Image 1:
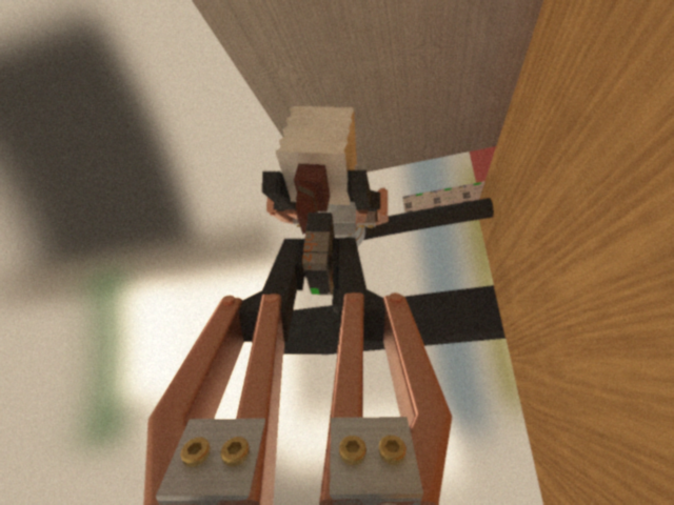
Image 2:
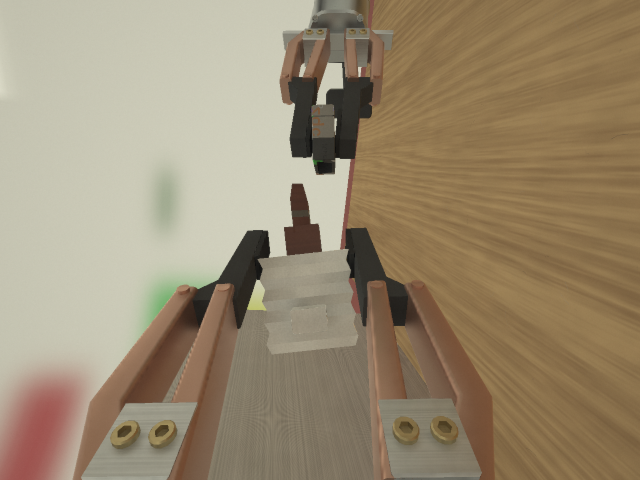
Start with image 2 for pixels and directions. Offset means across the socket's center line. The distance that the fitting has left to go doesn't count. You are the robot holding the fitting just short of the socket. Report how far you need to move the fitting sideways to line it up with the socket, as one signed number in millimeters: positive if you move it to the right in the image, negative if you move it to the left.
+14.6 mm
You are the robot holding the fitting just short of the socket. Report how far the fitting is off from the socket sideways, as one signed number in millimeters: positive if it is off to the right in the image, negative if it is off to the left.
-14.6 mm
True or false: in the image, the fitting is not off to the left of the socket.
False
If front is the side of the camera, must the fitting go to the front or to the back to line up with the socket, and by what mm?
To the back, 12.4 mm.
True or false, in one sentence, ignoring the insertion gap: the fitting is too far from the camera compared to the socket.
False, it is not too far from the camera.
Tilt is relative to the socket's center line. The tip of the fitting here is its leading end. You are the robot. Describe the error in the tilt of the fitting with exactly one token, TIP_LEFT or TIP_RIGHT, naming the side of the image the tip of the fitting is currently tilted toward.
TIP_LEFT
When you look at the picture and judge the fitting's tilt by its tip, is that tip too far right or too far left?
The tip is too far left.
